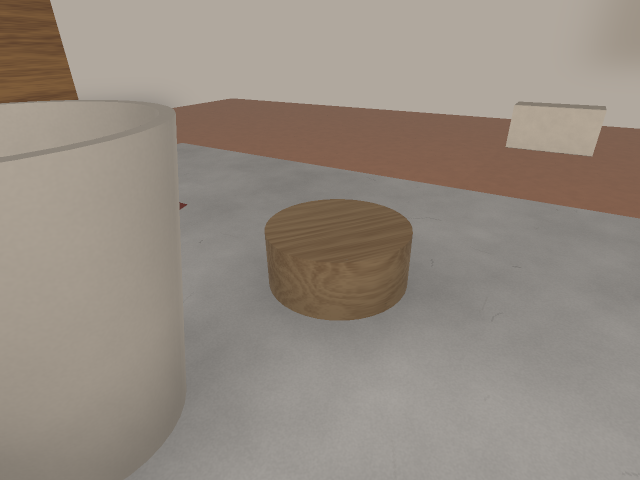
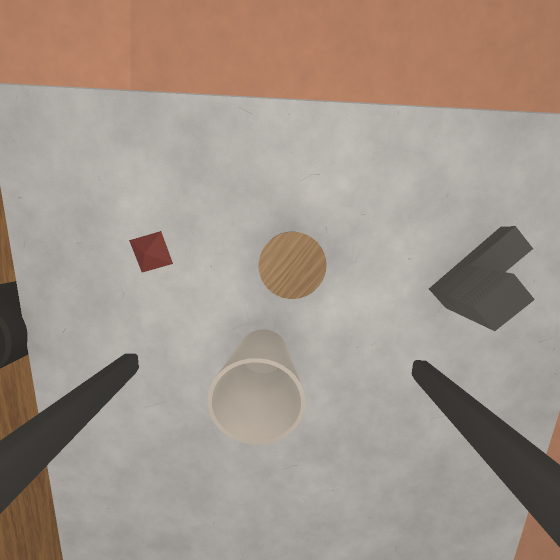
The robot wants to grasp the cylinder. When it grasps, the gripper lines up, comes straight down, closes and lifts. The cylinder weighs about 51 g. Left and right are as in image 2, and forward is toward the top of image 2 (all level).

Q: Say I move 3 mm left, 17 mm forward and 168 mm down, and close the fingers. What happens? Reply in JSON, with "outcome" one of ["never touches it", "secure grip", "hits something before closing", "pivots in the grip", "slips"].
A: {"outcome": "secure grip"}

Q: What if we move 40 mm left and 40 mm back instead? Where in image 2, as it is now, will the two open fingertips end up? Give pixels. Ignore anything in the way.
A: [49, 451] and [302, 457]

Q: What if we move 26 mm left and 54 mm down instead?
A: [145, 313] and [320, 317]

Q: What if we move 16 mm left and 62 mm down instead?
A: [167, 309] and [333, 313]

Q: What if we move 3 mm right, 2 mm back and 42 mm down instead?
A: [188, 323] and [377, 328]

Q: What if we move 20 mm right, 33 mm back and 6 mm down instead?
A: [203, 426] and [444, 431]

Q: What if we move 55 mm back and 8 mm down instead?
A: [162, 465] and [389, 469]

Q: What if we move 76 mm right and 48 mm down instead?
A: [322, 317] and [503, 321]

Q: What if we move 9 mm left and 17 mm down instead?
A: [138, 341] and [371, 347]
